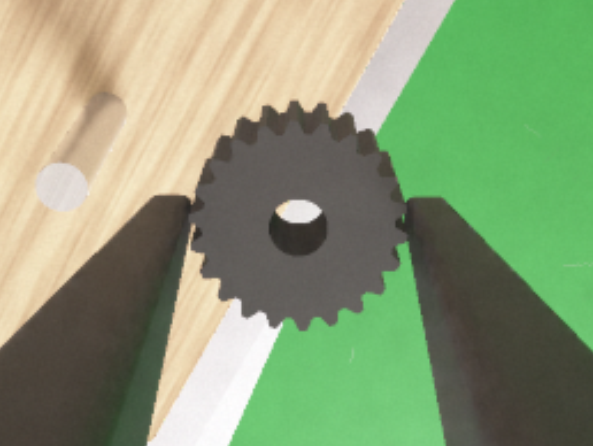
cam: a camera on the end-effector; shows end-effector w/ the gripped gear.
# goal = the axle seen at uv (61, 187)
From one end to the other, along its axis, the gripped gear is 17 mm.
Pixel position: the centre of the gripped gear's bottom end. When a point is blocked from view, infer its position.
[298, 197]
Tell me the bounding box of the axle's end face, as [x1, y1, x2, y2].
[35, 162, 87, 211]
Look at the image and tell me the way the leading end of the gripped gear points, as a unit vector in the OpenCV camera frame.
[-0.01, -0.20, 0.98]
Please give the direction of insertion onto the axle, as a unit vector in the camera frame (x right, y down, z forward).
[-0.01, -0.28, 0.96]
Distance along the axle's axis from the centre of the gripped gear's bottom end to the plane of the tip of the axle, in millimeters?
2.7 mm
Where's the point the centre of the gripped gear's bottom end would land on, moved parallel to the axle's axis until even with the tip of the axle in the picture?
[298, 192]
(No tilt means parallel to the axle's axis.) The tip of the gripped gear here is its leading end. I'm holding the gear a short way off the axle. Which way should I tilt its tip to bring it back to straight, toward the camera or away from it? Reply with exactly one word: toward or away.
toward
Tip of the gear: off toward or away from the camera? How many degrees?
Away, 5°
